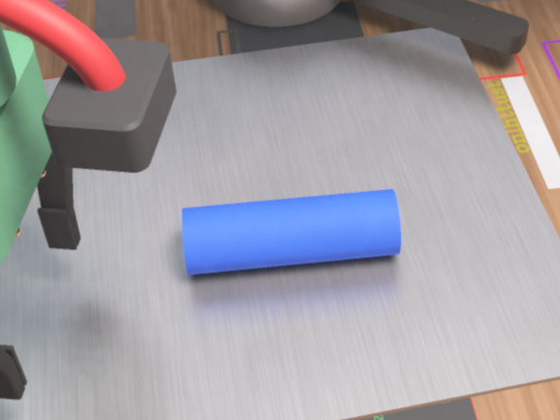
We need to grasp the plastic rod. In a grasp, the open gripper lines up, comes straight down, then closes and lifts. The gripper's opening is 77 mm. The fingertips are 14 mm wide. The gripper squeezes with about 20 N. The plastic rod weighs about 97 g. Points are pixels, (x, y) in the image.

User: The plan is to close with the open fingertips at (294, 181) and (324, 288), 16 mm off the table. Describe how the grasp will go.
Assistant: It's held firmly, and lifts cleanly.
